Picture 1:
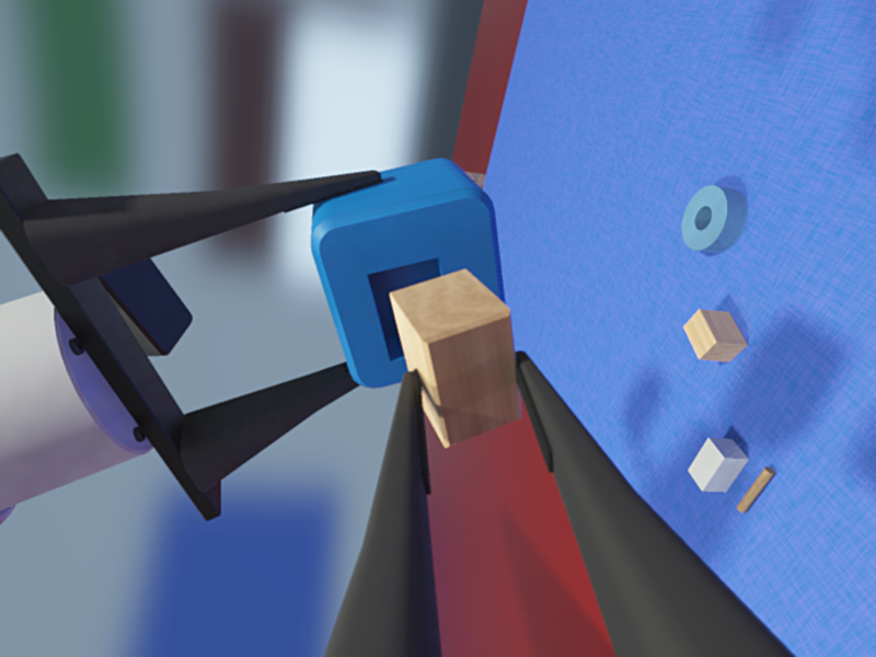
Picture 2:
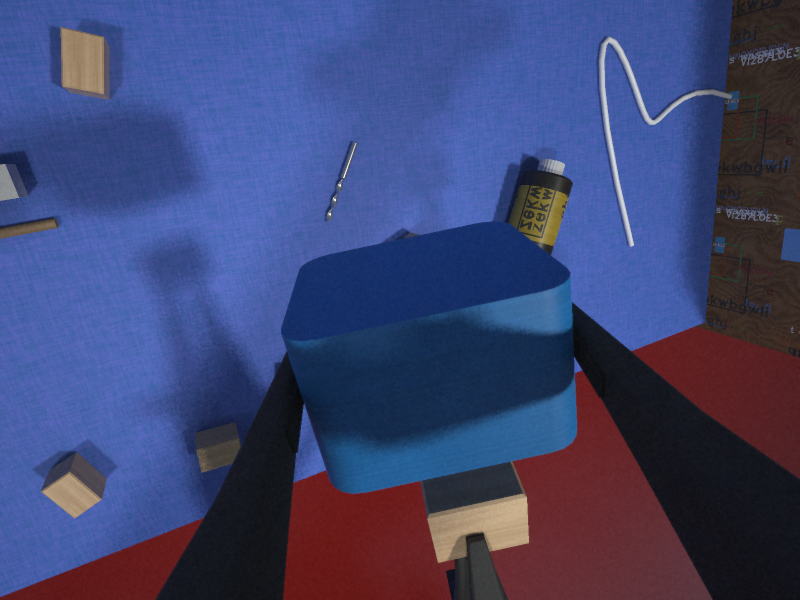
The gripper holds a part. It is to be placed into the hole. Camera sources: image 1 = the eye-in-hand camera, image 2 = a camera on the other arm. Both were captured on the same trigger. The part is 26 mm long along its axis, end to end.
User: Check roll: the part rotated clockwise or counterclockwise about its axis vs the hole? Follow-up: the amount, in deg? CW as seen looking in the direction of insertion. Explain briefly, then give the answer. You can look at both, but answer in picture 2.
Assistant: Across its leading end, its midline runs from x=424, y=487 to x=513, y=468
Matched to the hole, that would run from x=424, y=487 to x=513, y=468
So it's rolled about 0°
So: 0°

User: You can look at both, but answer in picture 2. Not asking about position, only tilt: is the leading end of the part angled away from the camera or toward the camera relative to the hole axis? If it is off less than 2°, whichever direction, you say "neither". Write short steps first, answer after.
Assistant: Leading end at x=468, y=477
20 mm back along its center line: x=474, y=515
If it were straight, that would be at x=476, y=523
The difference has a component of 7.9 px away from the camera
At about 2.56 px/mm, that's 7.9 / 2.56 = 3.1 mm
Its back end leans asin(3.1 / 20) = 9° that way, so its leading end points toward the camera
So: Toward

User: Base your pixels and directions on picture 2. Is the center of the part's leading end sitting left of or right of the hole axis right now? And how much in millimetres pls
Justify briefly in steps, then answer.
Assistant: Leading end at x=468, y=477, hole at x=428, y=417
Gap along the axis ≈ 28.6 mm
Pushed straight in, it lands at x=455, y=402
Its miss has a component of 29.4 px right
Scale that way ≈ 3.56 px/mm
Offset = 29.4 / 3.56 = 8.3 mm
So: 8.3 mm right

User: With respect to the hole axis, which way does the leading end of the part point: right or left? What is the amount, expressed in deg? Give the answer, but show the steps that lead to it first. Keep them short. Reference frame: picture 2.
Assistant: Leading end at x=468, y=477
20 mm back along its center line: x=474, y=515
If it were straight, that would be at x=476, y=523
The difference has a component of 0.3 px left
At about 3.04 px/mm, that's 0.3 / 3.04 = 0.1 mm
Its back end leans asin(0.1 / 20) = 0° that way
So: 0°

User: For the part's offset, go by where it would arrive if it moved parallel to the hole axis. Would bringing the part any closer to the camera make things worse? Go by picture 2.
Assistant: No
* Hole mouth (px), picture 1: x=413, y=312
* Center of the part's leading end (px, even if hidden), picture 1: x=437, y=330
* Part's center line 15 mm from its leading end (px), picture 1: x=458, y=359
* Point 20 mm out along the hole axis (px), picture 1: x=424, y=344
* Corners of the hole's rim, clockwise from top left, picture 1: x=366, y=274, x=438, y=257, x=455, y=345, x=390, y=361
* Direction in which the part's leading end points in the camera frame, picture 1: [-0.33, -0.44, 0.83]
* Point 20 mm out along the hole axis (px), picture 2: x=439, y=471
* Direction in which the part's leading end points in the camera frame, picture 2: [-0.18, -0.82, -0.54]
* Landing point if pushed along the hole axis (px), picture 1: x=419, y=285
